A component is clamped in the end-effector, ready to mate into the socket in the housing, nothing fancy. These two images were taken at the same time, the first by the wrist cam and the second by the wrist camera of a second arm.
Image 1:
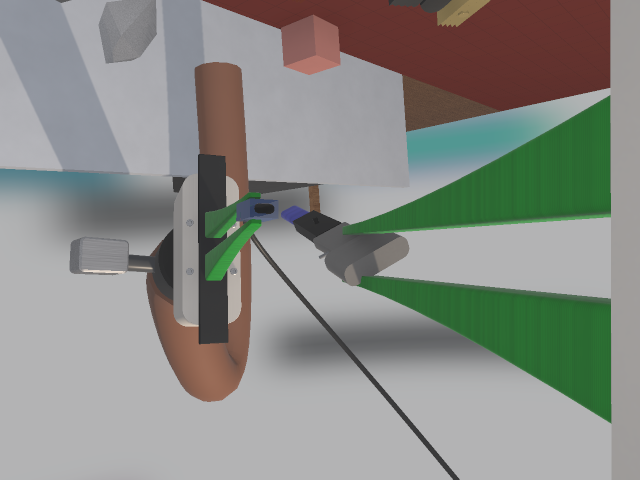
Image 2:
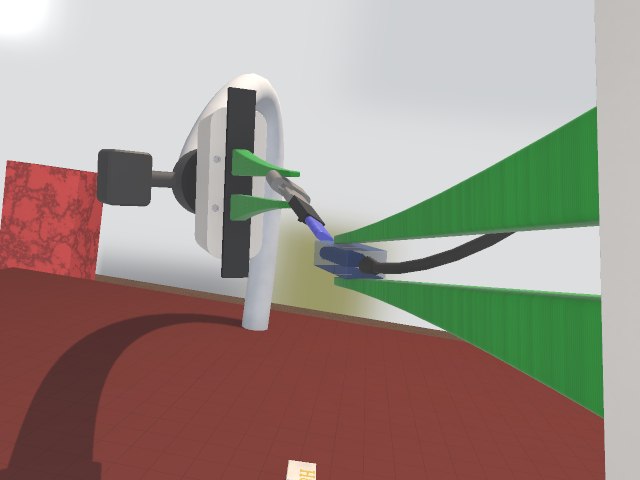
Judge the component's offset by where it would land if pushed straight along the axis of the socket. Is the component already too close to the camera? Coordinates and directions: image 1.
No

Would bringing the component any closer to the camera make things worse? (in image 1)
No

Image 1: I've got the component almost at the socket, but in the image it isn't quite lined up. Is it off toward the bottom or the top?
bottom

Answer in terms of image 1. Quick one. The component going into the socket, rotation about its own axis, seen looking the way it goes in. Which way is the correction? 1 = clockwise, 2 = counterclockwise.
1

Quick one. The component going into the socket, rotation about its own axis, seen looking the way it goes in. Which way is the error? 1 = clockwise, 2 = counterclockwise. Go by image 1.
2

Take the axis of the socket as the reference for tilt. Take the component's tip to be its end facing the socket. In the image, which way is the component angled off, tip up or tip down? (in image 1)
Tip up

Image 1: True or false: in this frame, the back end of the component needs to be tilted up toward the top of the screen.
True

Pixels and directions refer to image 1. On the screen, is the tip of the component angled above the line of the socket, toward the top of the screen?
Yes

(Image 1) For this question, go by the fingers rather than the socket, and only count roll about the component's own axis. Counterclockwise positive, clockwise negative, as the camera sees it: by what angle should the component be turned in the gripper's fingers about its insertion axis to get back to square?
-29.9°
